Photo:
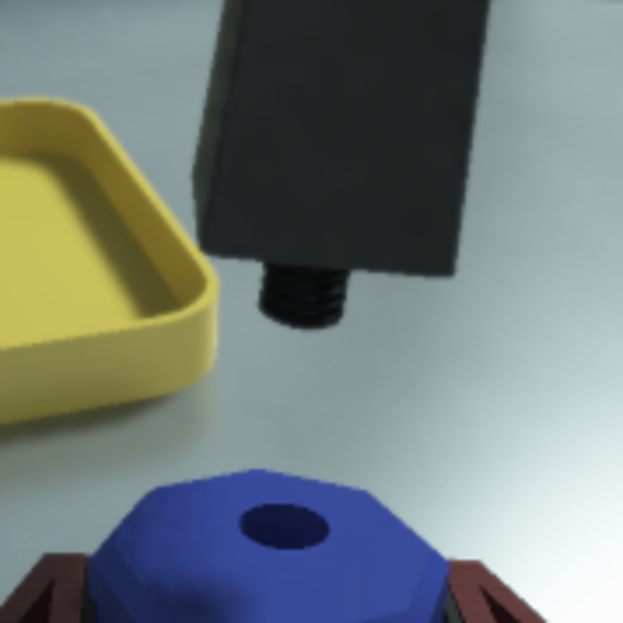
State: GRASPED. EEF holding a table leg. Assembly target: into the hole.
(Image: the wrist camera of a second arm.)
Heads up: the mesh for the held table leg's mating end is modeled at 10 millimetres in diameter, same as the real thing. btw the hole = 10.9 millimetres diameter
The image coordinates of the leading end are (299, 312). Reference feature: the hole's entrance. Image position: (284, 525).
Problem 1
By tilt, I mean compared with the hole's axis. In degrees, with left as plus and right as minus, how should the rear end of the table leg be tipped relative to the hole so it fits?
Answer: +5°
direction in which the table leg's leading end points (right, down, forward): [-0.11, 0.92, 0.37]
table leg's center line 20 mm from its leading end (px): (326, 142)
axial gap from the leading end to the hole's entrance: 27.7 mm
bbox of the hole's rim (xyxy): [238, 503, 329, 549]
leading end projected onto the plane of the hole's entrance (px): (286, 532)
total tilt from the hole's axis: 6°
